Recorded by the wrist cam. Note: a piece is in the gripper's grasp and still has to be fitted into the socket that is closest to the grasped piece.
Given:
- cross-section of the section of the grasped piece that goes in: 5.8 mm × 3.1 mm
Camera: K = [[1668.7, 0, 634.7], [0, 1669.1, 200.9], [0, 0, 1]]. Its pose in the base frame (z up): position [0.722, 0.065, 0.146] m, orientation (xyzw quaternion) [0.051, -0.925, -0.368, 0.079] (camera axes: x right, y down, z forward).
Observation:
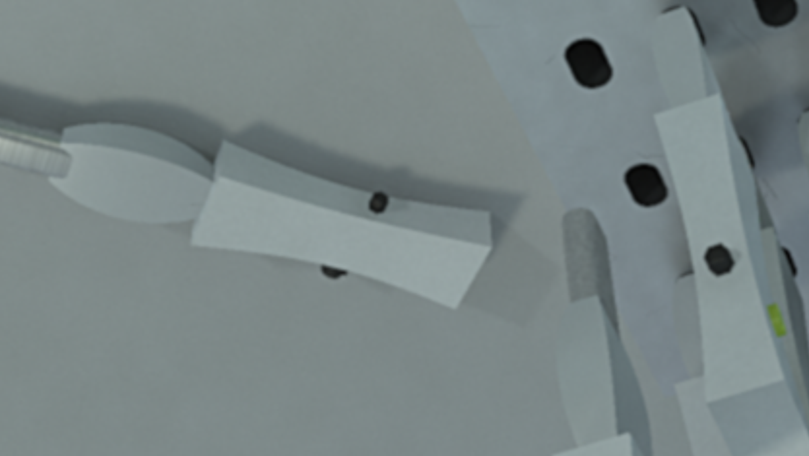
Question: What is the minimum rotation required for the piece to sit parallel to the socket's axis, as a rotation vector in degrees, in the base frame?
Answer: [0, 0, 0]

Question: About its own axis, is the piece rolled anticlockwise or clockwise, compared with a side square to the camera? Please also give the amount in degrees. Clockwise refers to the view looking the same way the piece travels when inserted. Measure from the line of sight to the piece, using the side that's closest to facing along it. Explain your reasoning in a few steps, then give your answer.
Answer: Across its tip, its midline runs from (566, 235) to (600, 224)
Square to the camera, that would run from (565, 231) to (601, 227)
So it's rolled about 15° anticlockwise
So: anticlockwise, 15°

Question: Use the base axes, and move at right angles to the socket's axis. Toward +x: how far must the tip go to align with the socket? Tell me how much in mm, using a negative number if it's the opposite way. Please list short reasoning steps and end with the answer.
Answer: Move to the right ≈ 2.5 mm, along [-0.97, -0.23, 0.00]
Move further from the camera ≈ 0.8 mm, along [-0.23, 0.97, 0.00]
x: 2.5 × -0.97 + 0.8 × -0.23 = -2.6 mm
So: -2.6

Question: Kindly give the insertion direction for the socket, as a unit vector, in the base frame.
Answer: [0.00, 0.00, -1.00]

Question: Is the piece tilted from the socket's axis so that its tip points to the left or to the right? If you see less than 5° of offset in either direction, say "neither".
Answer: neither

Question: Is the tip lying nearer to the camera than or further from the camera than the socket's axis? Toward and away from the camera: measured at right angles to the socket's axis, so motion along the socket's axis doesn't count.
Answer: nearer

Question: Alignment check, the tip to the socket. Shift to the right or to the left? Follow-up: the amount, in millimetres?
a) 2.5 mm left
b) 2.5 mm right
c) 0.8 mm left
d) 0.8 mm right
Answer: b

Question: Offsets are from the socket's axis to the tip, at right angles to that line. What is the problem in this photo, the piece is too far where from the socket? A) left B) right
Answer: A
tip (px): (583, 229)
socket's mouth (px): (588, 63)
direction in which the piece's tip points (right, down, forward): [-0.11, -0.69, 0.72]
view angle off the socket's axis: 39°
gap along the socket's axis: 23.4 mm
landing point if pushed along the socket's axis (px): (562, 61)
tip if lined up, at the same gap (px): (612, 232)
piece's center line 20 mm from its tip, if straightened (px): (606, 407)
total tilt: 0°
